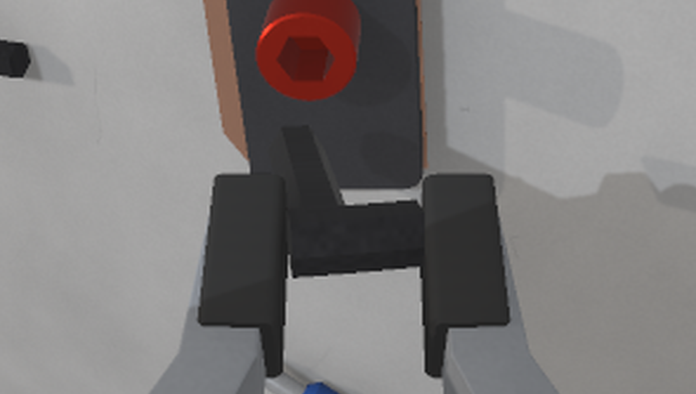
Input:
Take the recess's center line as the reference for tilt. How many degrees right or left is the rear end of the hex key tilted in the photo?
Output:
10° right.

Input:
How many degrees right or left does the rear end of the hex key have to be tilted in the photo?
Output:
10° left.

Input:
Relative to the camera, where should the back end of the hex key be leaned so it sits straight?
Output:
Away from the camera

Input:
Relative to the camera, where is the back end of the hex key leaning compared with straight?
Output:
Toward the camera

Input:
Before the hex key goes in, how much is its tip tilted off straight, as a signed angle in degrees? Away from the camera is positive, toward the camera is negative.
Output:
+17°

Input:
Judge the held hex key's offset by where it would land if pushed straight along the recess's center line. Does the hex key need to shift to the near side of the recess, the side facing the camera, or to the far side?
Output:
near
